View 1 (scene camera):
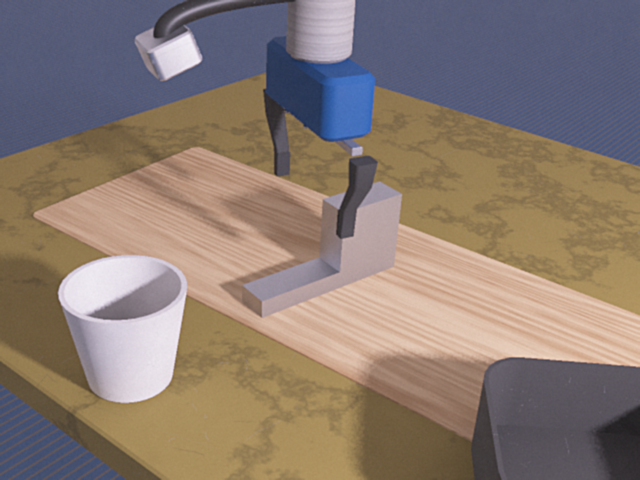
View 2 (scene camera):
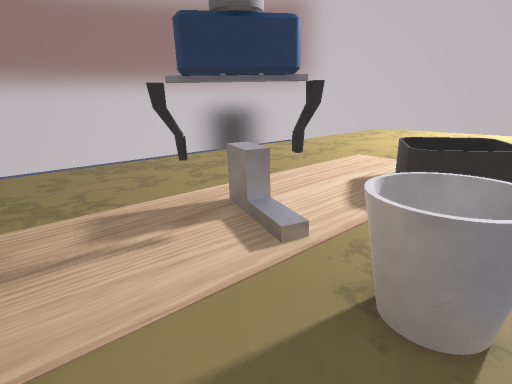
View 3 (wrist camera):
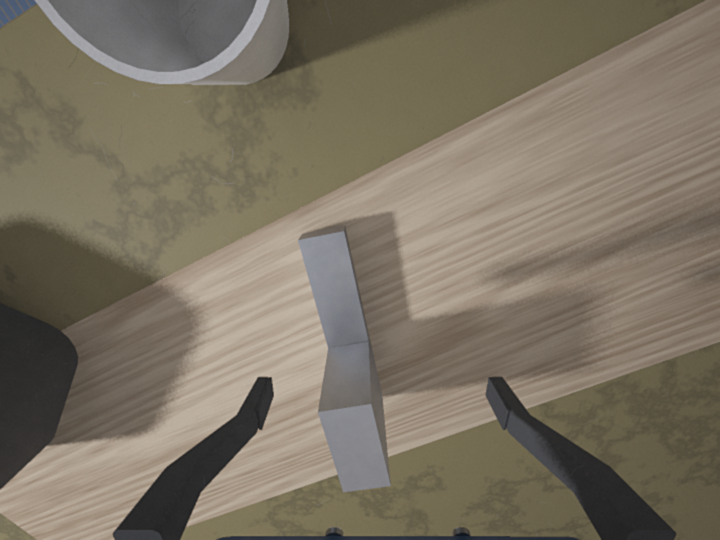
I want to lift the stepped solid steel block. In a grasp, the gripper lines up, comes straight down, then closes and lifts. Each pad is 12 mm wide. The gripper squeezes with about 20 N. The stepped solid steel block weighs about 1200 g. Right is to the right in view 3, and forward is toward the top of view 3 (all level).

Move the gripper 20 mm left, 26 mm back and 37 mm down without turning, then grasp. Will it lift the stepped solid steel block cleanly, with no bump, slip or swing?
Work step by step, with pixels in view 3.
Open fingertips: (261, 377) and (428, 377)
Their height above the table: 30 mm
Way in: clear.
The fingers overlap it by 41 mm from their tips.
Width at the pads: 30 mm
Once gripped, the pads press on it about 10° from head-on.
Weight: about 1200 g
Center of mass: (352, 377), 1 mm horizontally from the middle of where it's gripped
The pads can hold that.
Answer: Yes

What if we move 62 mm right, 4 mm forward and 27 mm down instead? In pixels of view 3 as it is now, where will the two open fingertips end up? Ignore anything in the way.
(389, 347) and (575, 347)

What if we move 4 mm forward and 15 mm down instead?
(279, 361) and (477, 361)

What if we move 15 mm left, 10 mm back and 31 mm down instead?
(263, 363) and (439, 363)

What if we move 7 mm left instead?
(259, 386) and (472, 386)
